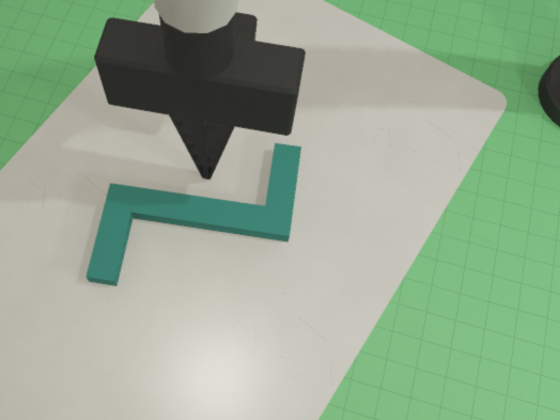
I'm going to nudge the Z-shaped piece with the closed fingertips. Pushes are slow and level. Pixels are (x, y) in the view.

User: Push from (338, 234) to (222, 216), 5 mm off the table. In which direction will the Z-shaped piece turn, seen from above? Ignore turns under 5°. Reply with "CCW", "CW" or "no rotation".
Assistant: no rotation
